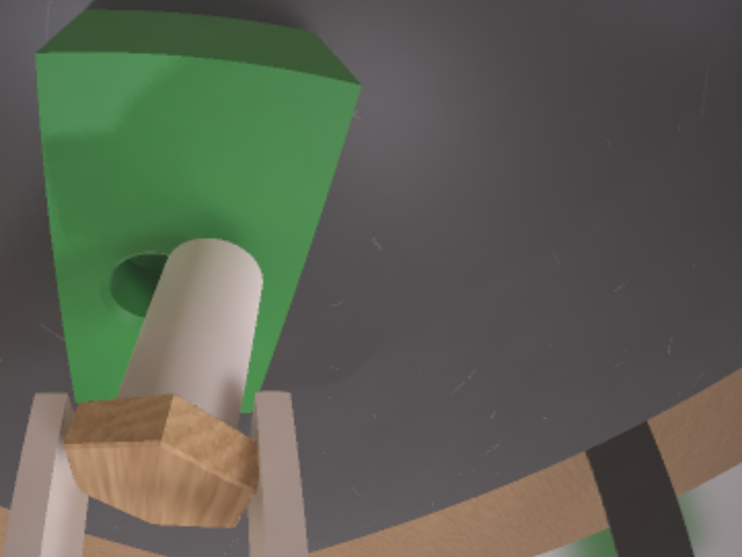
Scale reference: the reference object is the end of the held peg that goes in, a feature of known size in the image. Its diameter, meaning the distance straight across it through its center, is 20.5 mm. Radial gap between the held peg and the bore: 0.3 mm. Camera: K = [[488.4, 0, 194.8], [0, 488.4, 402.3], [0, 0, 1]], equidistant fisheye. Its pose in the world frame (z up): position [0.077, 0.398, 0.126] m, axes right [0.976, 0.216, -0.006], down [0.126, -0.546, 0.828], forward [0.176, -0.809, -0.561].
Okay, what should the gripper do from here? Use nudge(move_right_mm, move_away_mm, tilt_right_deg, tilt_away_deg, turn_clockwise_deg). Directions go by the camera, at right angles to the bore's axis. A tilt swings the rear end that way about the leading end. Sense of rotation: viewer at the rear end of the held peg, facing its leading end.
nudge(-13.5, 11.8, 11, -1, 0)
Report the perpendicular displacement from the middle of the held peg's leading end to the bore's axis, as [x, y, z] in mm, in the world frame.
[-11.3, -13.9, 0.0]
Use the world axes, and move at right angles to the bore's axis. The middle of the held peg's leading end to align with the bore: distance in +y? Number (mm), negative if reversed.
-14
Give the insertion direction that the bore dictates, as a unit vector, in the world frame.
[0.00, 0.00, -1.00]
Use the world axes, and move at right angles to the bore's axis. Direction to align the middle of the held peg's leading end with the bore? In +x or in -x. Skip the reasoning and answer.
-x
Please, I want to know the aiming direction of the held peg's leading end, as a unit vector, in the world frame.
[0.19, 0.05, -0.98]
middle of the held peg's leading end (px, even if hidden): (215, 271)
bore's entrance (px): (153, 293)
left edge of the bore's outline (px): (108, 293)
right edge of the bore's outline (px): (198, 295)
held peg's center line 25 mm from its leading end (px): (190, 362)
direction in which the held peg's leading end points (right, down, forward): [0.20, -0.81, 0.54]
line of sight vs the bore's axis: 43°
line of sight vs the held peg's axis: 42°
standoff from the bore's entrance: 5 mm
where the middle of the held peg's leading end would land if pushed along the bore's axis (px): (214, 256)
